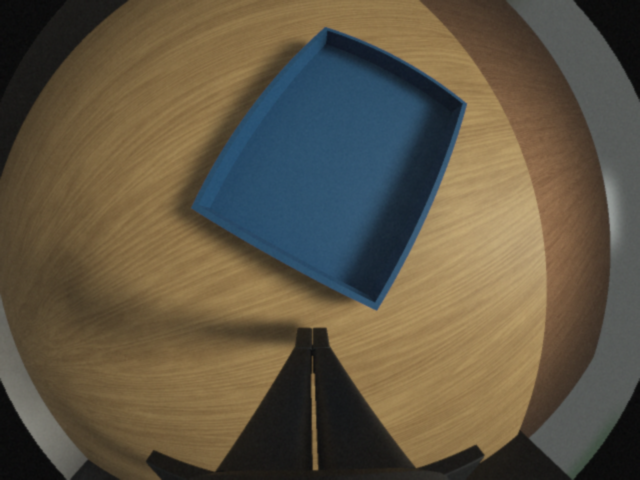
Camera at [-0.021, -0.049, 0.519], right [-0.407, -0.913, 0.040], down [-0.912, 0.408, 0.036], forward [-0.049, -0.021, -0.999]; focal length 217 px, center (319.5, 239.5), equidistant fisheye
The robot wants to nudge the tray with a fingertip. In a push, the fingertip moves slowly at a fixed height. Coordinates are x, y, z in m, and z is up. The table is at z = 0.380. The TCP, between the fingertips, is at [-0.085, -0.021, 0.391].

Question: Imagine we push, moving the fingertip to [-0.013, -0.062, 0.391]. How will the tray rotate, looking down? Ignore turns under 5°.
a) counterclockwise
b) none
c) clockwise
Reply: b

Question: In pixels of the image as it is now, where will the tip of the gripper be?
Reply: [325, 210]

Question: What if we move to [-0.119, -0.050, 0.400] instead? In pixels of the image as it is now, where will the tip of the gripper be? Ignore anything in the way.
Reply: [374, 367]
